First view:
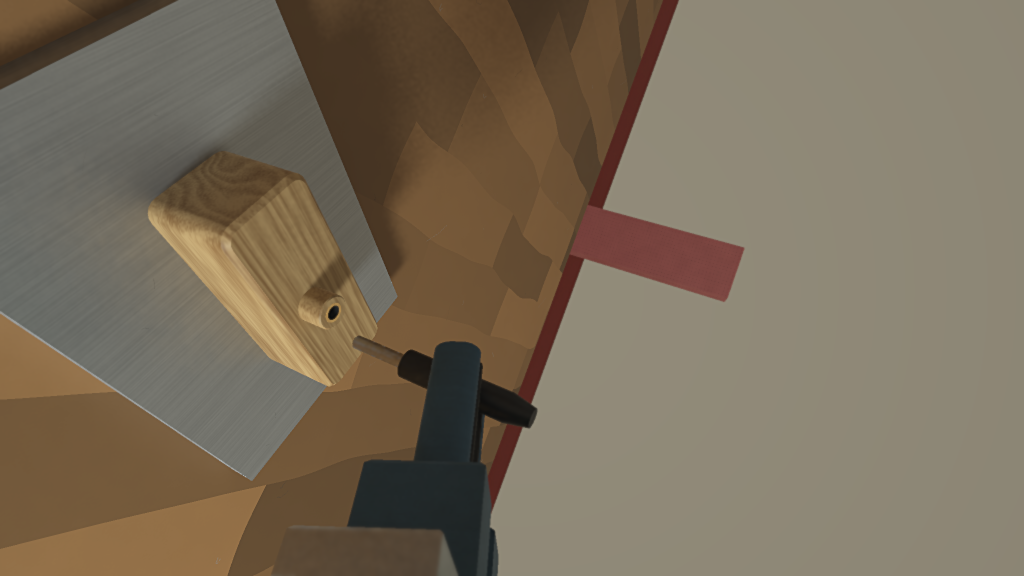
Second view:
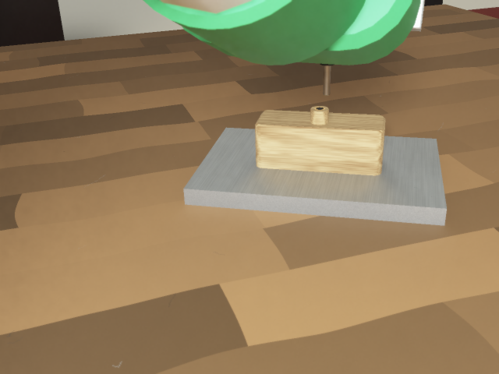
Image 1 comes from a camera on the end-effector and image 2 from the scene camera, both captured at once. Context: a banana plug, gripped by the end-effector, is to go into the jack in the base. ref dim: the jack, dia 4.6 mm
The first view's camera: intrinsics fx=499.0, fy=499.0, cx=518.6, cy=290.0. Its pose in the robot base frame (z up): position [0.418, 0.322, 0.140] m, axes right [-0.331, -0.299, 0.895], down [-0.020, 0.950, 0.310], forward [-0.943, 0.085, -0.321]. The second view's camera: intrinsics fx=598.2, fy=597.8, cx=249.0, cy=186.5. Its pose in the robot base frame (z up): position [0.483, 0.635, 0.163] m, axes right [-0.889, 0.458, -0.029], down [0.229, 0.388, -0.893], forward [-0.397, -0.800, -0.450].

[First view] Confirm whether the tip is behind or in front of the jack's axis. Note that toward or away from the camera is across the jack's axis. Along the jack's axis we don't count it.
behind
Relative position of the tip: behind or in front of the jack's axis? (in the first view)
behind
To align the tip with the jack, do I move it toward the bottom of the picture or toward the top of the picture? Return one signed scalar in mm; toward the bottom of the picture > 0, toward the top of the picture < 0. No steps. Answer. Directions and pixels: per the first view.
-5
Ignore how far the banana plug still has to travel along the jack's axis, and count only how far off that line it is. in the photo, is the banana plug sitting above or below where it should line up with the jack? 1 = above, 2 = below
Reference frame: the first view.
2
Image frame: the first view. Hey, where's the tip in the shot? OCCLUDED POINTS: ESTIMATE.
(355, 341)
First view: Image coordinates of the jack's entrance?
(333, 312)
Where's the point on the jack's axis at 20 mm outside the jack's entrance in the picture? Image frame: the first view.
(388, 335)
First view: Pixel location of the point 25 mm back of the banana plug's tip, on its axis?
(427, 372)
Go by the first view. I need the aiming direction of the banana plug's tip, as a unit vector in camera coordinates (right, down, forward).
[-0.90, -0.31, 0.32]
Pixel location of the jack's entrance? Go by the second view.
(319, 108)
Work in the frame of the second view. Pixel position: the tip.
(326, 95)
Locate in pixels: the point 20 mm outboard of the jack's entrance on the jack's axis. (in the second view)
(320, 75)
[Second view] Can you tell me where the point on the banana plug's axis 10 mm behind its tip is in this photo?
(326, 77)
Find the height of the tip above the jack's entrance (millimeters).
10
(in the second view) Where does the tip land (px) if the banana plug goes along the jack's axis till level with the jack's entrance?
(325, 111)
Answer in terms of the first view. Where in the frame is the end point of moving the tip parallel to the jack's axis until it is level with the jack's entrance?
(330, 330)
